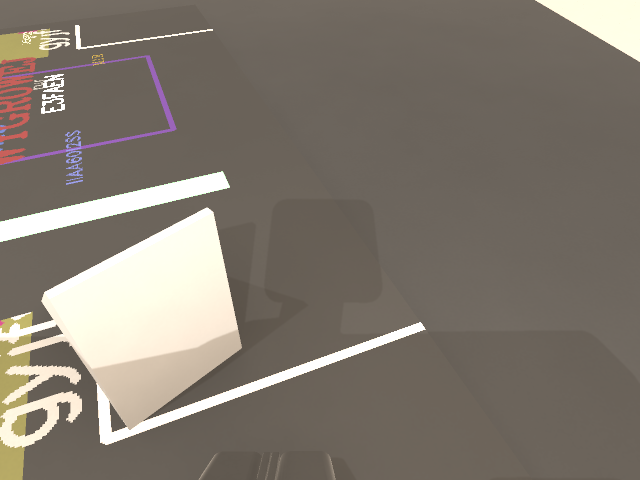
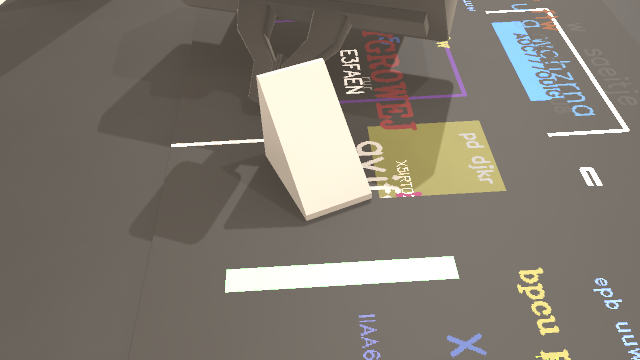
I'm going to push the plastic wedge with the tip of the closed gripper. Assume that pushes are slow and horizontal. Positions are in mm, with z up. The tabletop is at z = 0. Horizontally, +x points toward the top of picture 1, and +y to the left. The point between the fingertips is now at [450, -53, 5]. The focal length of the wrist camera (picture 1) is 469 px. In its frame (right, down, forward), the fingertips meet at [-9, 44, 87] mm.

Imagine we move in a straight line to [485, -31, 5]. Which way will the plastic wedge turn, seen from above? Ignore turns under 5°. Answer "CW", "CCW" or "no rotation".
CCW
